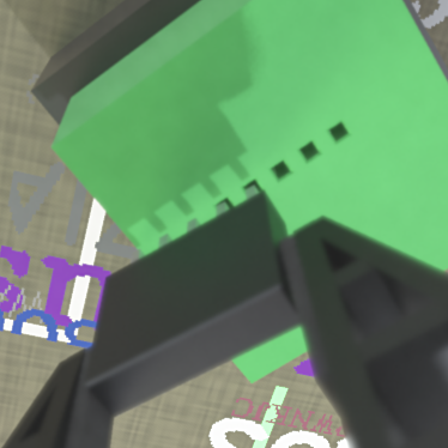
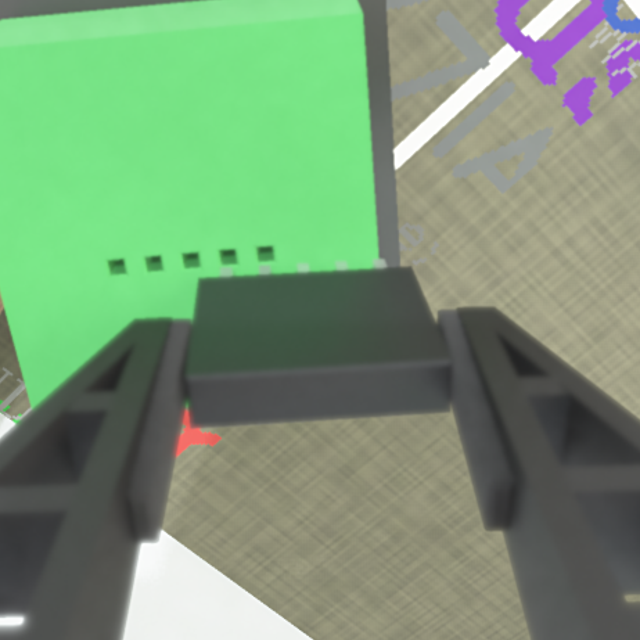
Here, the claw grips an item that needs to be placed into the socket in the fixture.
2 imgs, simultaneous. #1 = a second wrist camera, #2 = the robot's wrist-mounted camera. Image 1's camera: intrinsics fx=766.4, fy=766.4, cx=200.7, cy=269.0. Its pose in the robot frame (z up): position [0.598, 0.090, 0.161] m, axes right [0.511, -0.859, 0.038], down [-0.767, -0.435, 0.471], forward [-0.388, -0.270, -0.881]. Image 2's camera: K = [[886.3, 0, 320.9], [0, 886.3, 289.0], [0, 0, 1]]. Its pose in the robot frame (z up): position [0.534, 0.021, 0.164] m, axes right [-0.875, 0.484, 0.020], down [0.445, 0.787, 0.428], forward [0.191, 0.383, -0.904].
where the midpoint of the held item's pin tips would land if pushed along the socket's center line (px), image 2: (302,261)
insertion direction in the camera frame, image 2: [-0.02, -0.43, 0.90]
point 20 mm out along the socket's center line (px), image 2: (171,330)
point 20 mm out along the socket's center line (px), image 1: (301,226)
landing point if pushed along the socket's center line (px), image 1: (193,217)
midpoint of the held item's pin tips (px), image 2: (302,268)
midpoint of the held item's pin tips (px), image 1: (194,223)
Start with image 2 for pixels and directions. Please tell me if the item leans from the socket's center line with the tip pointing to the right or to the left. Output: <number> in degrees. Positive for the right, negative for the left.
-3
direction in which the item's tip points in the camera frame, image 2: [-0.07, -0.41, 0.91]
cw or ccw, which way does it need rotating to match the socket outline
ccw
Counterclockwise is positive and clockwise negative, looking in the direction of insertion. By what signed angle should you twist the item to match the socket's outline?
+3°
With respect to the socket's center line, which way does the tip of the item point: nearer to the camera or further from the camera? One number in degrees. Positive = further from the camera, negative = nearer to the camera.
2
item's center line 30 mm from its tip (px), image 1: (193,340)
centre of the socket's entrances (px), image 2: (190,261)
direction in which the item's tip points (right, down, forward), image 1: [0.00, -0.51, 0.86]
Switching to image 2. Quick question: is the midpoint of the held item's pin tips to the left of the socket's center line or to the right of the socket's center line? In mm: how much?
right, 15 mm
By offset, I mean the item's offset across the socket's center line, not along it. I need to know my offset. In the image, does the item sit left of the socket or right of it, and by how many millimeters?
Right of it, 15 mm
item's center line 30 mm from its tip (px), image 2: (318,380)
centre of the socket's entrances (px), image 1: (281,170)
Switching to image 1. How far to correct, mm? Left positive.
-14 mm
